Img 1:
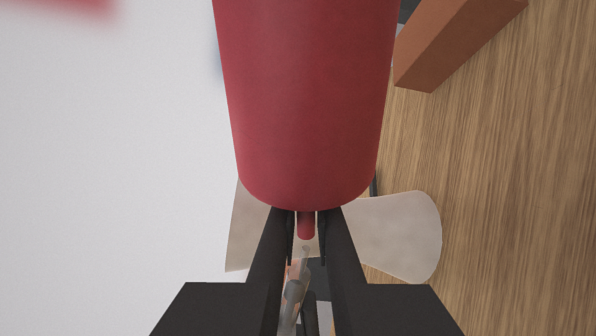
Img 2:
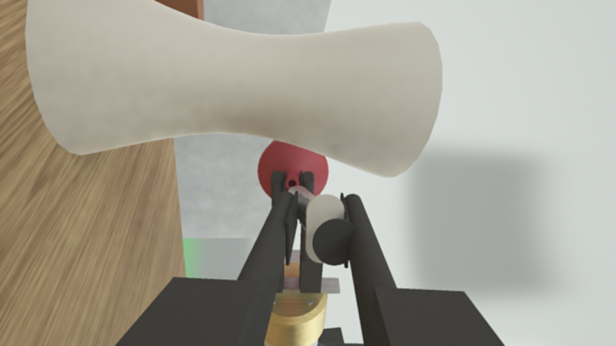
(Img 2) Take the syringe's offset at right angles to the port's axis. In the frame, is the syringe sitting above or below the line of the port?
Below

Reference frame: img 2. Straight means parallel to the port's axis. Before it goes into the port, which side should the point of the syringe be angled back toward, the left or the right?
It should be angled back toward the right.

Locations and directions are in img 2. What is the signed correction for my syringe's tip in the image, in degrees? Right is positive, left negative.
10°

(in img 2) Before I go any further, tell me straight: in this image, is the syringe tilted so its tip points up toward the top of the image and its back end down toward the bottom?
No

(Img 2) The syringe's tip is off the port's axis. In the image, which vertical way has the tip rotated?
Down
